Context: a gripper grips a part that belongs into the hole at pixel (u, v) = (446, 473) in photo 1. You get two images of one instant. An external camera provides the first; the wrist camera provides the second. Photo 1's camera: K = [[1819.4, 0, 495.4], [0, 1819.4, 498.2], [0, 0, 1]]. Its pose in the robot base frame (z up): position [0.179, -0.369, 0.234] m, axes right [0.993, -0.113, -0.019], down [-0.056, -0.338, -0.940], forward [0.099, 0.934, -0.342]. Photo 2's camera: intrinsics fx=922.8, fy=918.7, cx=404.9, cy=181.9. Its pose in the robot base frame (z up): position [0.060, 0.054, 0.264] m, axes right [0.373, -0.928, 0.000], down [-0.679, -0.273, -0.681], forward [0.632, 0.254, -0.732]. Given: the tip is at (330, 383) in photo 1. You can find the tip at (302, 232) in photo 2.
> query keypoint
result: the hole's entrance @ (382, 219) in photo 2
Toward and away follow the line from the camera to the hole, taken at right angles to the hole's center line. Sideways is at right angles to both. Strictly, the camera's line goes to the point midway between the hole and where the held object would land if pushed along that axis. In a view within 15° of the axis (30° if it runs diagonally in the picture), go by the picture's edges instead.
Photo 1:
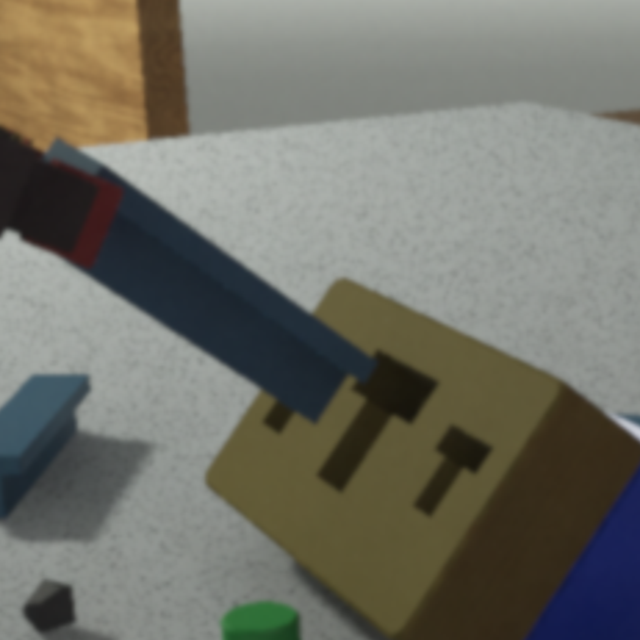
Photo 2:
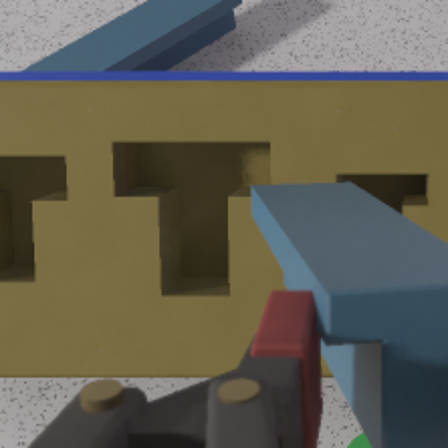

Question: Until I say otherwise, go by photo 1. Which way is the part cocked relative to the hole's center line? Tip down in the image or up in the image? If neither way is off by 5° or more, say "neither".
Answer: neither
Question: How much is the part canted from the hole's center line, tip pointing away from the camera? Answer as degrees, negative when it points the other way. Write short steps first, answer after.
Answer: If it were straight, the part would be seen about 62° from end-on
It's seen about 48° from end-on
Its back end leans 62 - 48 = 14° toward the camera, so its tip points away from the camera
Answer: 14
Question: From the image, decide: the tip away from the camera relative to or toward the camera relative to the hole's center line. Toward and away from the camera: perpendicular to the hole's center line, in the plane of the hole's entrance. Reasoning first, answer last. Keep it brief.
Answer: Tip at (330, 383), hole at (446, 473)
Gap along the axis ≈ 37.4 mm
Pushed straight in, it lands at (423, 447)
Its miss has a component of 34.1 px away from the camera
Scale that way ≈ 1.79 px/mm
Offset = 34.1 / 1.79 = 19.1 mm
Answer: away
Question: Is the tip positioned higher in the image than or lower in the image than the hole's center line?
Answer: higher
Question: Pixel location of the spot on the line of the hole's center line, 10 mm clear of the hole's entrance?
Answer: (422, 456)
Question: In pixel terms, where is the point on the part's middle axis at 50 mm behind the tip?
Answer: (214, 303)
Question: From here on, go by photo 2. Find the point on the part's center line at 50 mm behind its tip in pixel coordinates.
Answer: (338, 277)
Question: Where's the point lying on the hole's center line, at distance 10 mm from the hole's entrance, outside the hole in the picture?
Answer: (381, 225)
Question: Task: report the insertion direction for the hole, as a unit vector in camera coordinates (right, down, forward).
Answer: [0.00, -0.12, 0.99]
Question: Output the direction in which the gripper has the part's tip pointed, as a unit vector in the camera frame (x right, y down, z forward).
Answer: [-0.25, -0.12, 0.96]
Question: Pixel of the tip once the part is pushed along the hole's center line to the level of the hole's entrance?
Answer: (316, 209)
